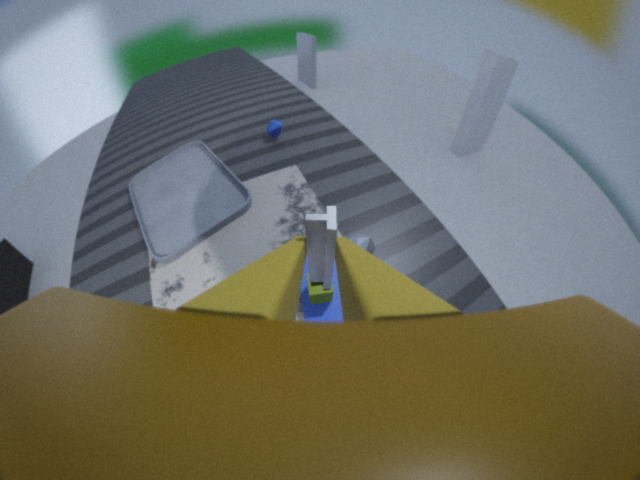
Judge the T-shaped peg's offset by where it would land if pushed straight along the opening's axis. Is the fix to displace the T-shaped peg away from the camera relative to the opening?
Yes
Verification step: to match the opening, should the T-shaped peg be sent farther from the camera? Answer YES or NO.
YES
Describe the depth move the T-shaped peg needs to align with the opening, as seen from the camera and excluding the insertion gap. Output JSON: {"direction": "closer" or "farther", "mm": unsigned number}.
{"direction": "farther", "mm": 15.2}
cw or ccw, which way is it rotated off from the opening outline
cw
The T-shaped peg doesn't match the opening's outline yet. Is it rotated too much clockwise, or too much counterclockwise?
It's rotated too much clockwise.
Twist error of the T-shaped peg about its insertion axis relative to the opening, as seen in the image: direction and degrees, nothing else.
clockwise 9°
